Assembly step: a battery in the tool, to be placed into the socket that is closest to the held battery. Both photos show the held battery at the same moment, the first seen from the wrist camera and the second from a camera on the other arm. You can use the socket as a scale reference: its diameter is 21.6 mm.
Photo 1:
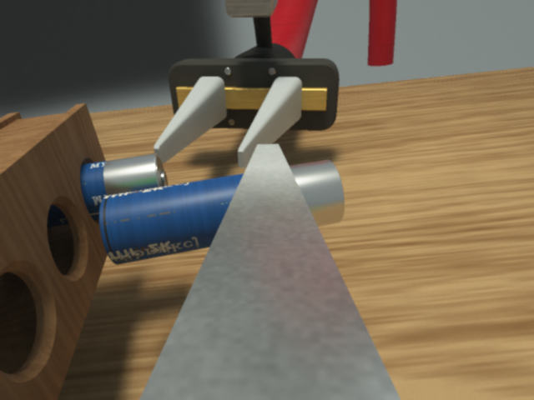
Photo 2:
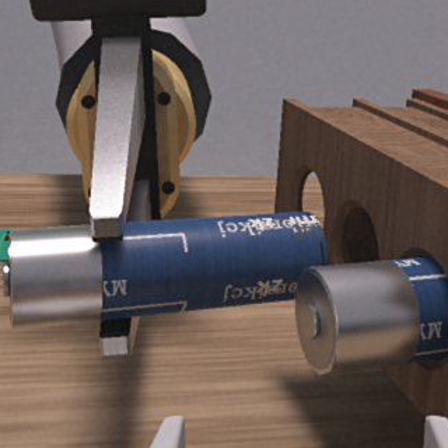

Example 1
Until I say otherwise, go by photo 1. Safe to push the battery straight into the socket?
Yes. It's lined up and straight, so slide it straight in.
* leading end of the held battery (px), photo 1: (111,230)
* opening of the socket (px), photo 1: (69,237)
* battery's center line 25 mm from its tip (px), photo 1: (195,215)
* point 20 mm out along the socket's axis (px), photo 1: (138,225)
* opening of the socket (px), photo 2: (354,249)
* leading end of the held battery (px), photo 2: (311,254)
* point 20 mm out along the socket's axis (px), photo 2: (280,255)
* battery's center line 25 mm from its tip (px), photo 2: (213,262)
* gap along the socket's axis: 12.0 mm
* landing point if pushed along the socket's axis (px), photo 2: (354,250)
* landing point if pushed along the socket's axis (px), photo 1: (70,237)
